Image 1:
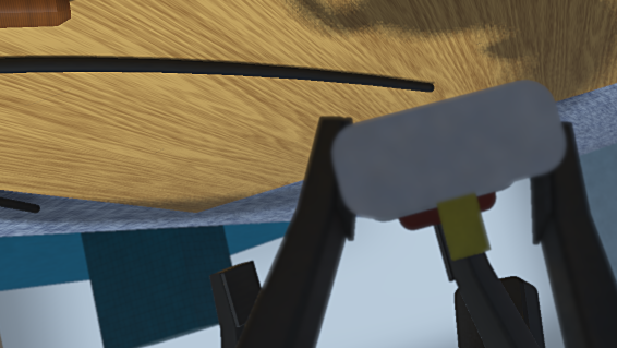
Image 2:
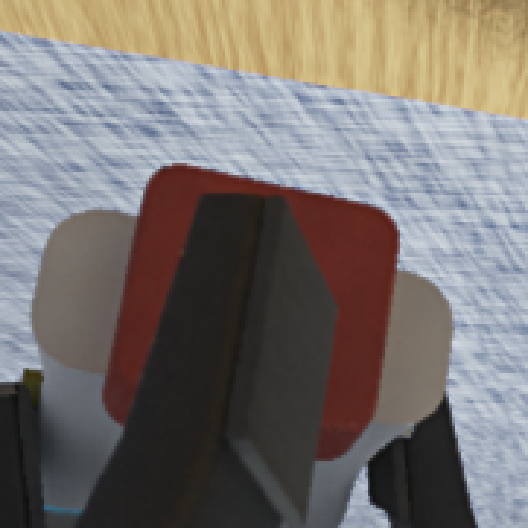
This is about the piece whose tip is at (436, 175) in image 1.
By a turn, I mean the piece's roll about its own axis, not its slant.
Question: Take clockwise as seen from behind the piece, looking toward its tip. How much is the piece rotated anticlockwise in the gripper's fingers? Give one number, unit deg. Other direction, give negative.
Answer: 16.6
